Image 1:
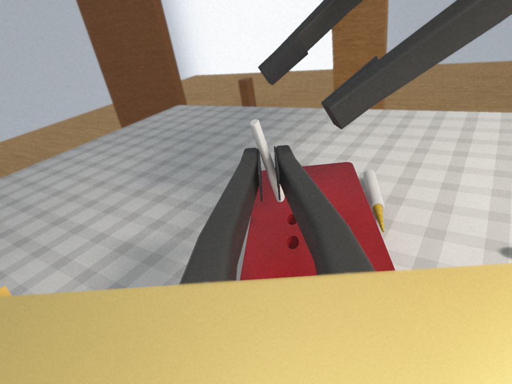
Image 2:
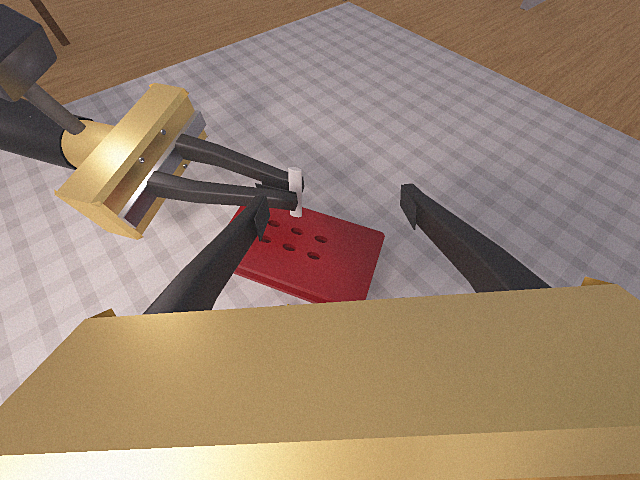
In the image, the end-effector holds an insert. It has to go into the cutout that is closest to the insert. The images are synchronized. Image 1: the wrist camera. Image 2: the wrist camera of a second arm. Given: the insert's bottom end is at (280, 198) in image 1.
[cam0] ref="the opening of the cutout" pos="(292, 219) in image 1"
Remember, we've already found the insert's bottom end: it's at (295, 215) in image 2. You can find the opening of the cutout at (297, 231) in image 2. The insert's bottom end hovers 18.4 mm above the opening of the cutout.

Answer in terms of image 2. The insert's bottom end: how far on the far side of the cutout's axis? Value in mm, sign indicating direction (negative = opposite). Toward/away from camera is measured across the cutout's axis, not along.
+6.3
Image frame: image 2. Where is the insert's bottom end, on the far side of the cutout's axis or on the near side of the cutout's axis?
far side
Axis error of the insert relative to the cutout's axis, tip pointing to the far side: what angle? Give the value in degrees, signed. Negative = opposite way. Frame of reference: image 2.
-9
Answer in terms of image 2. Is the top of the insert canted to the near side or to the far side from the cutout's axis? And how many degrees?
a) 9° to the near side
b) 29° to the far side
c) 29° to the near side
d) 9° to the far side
d
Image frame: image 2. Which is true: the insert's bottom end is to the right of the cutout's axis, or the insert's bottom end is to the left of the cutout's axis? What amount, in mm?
right, 0.8 mm
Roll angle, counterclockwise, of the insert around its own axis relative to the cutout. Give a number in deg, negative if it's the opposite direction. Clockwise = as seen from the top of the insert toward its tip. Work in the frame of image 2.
+5
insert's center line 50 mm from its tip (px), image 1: (255, 126)
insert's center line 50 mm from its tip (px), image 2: (295, 171)
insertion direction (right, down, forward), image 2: [-0.01, 0.53, 0.85]
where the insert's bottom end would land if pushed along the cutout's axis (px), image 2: (297, 225)
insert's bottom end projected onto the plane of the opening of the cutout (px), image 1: (283, 221)
